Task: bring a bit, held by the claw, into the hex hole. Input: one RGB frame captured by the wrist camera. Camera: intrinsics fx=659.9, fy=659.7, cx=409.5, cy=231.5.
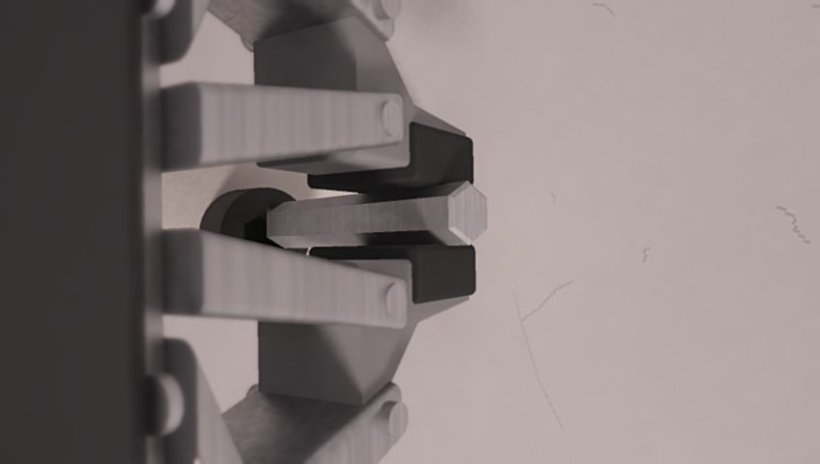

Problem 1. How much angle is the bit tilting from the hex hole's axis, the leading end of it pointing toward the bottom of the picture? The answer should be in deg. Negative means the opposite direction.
3
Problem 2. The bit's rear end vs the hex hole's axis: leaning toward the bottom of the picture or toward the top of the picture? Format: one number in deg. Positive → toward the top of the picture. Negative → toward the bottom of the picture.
3
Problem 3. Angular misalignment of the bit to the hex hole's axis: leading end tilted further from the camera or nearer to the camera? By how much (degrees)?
Nearer, 5°
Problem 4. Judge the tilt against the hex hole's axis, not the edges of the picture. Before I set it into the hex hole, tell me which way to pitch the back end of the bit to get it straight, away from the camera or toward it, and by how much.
Toward the camera by 5°
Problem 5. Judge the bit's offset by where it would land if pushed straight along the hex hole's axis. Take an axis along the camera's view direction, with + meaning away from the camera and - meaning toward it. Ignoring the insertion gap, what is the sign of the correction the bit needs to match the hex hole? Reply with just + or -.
-
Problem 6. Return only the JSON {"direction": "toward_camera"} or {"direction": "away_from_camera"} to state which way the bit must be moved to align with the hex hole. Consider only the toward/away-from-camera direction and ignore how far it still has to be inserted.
{"direction": "toward_camera"}
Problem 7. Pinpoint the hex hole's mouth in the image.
[267, 235]
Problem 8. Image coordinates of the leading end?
[283, 225]
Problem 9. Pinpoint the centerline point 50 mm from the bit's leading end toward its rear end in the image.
[457, 213]
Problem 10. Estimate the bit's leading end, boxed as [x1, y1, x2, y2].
[267, 206, 298, 243]
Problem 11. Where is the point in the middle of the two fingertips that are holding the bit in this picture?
[420, 218]
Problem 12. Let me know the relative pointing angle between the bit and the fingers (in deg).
74°
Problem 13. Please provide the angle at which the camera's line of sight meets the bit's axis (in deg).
31°
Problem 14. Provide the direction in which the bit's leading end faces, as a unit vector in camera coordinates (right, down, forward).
[-0.67, 0.03, 0.75]
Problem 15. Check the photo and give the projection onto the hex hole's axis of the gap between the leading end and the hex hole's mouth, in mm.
1.6 mm
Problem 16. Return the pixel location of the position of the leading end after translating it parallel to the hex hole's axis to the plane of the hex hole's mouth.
[279, 225]
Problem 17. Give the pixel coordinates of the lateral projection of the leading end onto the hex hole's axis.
[270, 236]
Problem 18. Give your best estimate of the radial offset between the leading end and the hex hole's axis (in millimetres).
3.6 mm
